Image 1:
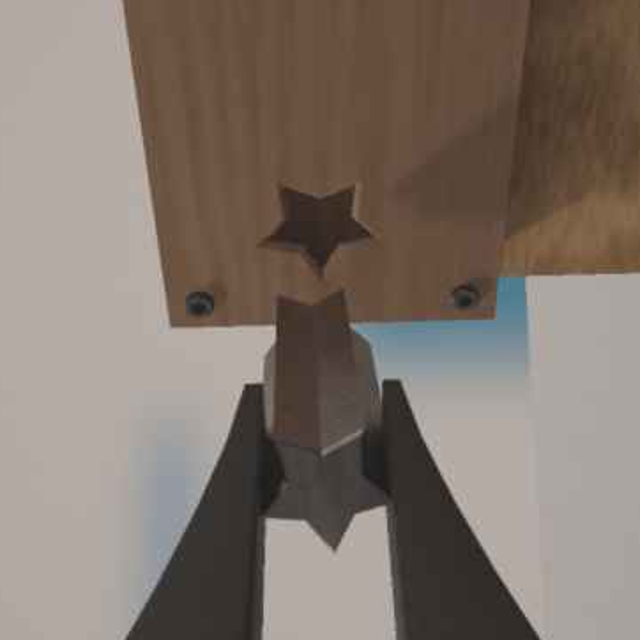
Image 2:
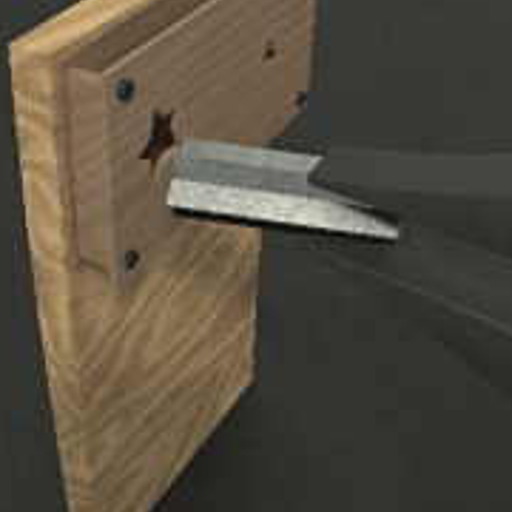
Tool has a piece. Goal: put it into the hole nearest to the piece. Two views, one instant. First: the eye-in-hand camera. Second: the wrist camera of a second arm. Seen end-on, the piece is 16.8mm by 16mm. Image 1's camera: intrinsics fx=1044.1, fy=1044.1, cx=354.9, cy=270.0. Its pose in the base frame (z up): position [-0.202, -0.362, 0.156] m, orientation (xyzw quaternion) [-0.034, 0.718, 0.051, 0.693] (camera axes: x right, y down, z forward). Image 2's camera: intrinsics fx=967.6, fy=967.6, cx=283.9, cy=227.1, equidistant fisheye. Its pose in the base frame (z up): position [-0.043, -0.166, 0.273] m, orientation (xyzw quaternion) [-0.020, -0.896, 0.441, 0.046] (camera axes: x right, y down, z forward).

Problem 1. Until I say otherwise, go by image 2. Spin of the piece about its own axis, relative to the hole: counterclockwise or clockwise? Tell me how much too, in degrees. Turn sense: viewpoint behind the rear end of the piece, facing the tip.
counterclockwise, 5°

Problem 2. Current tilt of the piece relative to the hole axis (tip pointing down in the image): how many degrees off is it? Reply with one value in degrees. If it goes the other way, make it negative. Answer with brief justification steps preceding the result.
Tip at (174, 177)
30 mm back along its center line: (316, 197)
If it were straight, that would be at (302, 223)
The difference has a component of 28.9 px up in the image
At about 4.93 px/mm, that's 28.9 / 4.93 = 5.9 mm
Its rear end leans asin(5.9 / 30) = 11° that way, so its tip points down in the image
Final answer: 11

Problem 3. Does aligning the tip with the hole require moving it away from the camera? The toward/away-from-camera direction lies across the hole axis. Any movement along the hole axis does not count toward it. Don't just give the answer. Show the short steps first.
Image 2: tip at (174, 177), hole at (163, 141)
Image 1: tip at (315, 333), hole at (321, 228)
Let g be the gap along the axis, d the offset away from image 2's camera, and s the offset downward in image 2
s ≈ 6.6 mm
In image 2 it looks 4.7 mm out along the axis: 0.89 g + 0.46 d - 0.01 s = 4.7
In image 1 it looks 16.4 mm out along the axis: 0.59 g - 0.63 d + 0.5 s = 16.4
Solving: g = 10.9 mm, d = -10.6 mm
Final answer: yes

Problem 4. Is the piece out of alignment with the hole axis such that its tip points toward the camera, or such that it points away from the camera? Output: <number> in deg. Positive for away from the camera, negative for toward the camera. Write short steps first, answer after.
If it were straight, the piece would be seen about 64° from end-on
It's seen about 80° from end-on
Its rear end leans 80 - 64 = 16° away from the camera, so its tip points toward the camera
Final answer: -16
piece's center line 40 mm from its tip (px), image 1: (324, 456)
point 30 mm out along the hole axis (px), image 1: (324, 359)
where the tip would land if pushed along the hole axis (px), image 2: (131, 162)
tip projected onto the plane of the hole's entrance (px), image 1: (314, 288)
